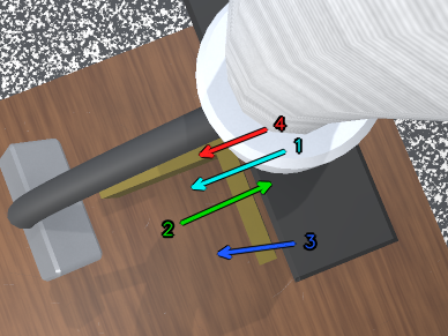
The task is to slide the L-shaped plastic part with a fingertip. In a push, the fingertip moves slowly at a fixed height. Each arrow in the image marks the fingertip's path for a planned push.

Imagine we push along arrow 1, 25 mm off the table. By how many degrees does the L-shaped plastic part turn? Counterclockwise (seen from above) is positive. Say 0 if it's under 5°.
0
